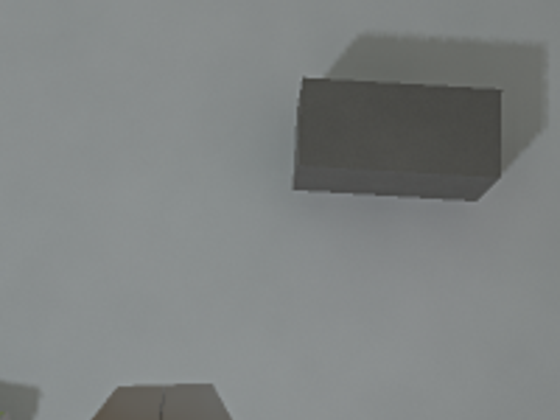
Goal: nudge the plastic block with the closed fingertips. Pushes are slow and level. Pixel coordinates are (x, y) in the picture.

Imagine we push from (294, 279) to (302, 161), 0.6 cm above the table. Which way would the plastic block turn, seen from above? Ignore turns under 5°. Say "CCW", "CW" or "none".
CW
